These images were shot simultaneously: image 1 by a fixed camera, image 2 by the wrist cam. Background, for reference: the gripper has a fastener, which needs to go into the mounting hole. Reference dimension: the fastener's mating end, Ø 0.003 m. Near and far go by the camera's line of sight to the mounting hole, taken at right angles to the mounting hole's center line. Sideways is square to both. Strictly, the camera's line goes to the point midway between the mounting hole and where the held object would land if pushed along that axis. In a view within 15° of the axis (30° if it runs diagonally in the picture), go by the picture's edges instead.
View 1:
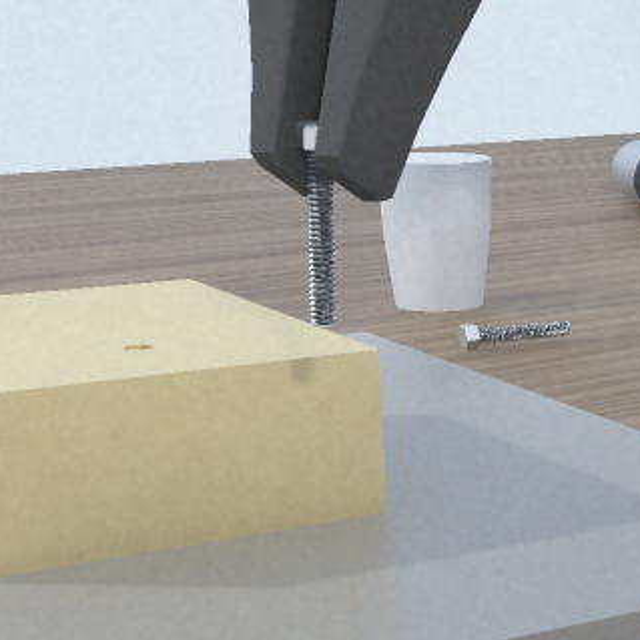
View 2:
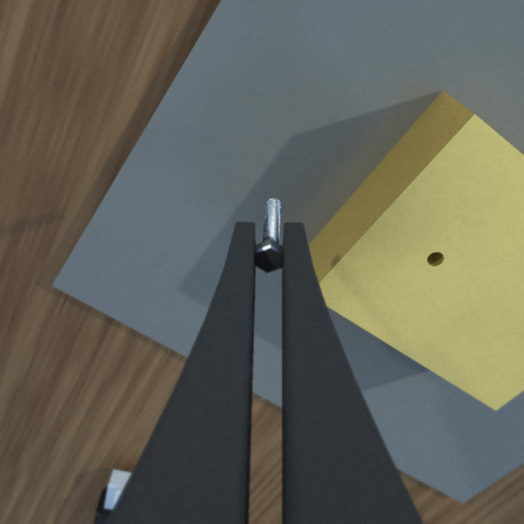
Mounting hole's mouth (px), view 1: (138, 347)
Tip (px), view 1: (324, 325)
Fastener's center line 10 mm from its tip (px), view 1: (321, 237)
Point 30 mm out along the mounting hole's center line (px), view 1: (118, 107)
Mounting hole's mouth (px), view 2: (435, 259)
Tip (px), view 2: (273, 204)
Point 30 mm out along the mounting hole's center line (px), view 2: (481, 343)
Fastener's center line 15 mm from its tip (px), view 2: (270, 239)
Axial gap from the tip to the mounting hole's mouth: 8.4 mm
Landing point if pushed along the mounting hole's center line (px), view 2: (273, 188)
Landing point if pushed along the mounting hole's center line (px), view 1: (327, 397)
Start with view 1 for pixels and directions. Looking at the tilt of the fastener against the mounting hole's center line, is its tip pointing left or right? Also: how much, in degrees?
1 deg left
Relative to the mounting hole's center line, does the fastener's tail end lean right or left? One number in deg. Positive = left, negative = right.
-1
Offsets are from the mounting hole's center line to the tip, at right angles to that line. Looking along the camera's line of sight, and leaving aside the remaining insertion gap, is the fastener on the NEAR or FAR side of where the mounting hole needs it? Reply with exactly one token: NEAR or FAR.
NEAR
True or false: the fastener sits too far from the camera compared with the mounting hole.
False
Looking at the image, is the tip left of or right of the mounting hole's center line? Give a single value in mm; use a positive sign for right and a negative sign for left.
21.6
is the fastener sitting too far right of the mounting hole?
yes
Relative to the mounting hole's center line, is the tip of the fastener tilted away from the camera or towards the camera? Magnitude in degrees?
2 deg away
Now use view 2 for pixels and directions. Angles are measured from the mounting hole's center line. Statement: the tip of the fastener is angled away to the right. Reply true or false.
true
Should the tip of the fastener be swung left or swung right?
It should be swung left.
